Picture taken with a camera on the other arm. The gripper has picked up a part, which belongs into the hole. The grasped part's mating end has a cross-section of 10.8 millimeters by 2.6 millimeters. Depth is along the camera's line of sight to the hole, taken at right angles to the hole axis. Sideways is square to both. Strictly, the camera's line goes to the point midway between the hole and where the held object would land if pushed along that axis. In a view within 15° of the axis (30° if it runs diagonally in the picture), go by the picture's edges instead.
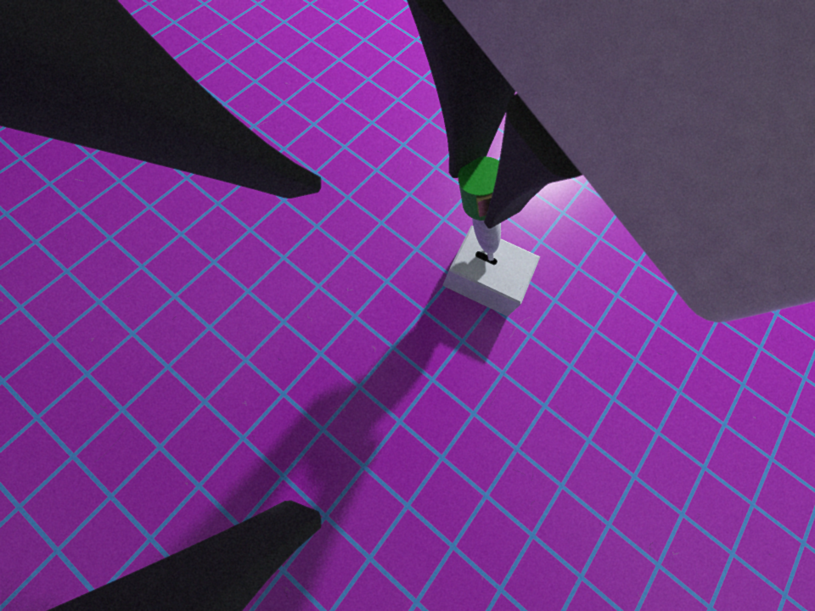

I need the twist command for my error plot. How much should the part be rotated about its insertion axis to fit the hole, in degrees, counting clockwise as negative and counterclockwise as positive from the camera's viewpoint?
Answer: 54.9°

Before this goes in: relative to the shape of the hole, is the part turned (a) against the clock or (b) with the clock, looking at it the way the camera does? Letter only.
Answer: b

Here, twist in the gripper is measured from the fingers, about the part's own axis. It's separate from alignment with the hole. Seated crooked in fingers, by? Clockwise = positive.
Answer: +20.2°

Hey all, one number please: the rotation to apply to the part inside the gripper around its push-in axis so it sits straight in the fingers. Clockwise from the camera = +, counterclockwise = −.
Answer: -20.2°

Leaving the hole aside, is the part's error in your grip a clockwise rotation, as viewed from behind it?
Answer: Yes

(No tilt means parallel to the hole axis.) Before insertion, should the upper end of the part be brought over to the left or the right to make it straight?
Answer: right

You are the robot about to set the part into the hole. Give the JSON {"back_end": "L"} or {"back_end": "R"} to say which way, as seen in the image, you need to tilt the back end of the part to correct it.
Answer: {"back_end": "R"}

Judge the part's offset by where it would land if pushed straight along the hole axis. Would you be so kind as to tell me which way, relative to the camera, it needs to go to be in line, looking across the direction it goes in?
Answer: Toward the camera

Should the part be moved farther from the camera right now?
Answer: No

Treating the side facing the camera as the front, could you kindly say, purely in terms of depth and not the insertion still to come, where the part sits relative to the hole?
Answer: Behind it
